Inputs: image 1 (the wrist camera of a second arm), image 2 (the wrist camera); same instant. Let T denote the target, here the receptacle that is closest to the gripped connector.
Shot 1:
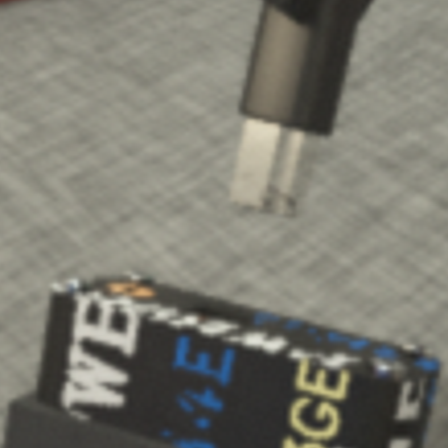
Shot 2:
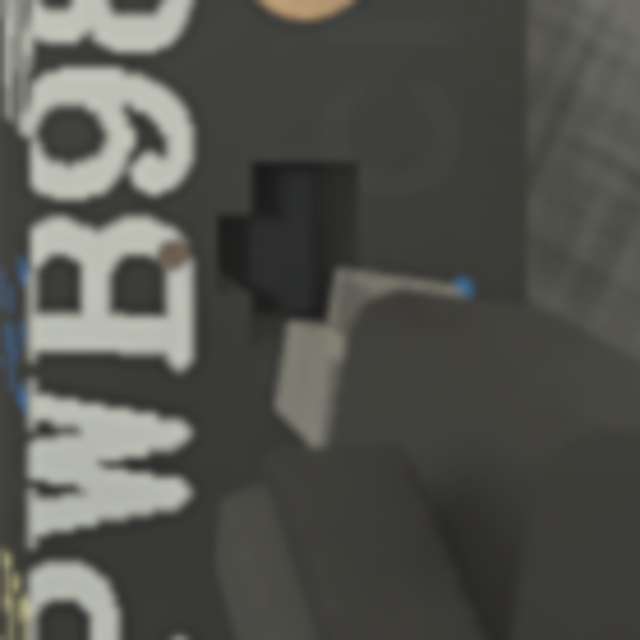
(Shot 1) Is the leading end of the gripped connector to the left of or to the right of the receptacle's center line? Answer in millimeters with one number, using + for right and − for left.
4.0
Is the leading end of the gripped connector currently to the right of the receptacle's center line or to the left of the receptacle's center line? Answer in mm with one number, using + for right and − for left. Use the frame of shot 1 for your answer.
4.0
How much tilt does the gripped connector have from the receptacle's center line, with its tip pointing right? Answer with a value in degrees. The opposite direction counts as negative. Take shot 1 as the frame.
-2.4
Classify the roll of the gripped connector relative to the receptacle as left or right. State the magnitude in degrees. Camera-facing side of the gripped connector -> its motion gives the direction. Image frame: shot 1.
left, 8.8 degrees
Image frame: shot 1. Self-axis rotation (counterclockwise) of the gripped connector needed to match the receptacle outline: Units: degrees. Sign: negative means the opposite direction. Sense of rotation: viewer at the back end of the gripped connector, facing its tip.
8.8
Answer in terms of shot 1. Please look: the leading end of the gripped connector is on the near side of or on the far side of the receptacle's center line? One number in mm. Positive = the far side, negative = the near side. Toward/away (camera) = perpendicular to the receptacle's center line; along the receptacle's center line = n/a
-1.8
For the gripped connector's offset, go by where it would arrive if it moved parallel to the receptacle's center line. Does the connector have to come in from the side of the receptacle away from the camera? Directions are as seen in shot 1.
No
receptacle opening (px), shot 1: (223, 314)
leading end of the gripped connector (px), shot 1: (265, 209)
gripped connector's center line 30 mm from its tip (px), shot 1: (304, 40)
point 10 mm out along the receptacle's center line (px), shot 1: (232, 261)
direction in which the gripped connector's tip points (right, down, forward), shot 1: [-0.24, 0.96, 0.15]
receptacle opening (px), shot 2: (305, 254)
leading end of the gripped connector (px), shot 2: (377, 378)
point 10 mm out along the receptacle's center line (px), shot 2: (339, 275)
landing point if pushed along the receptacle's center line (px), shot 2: (303, 324)
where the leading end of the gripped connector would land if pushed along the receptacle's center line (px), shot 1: (244, 320)
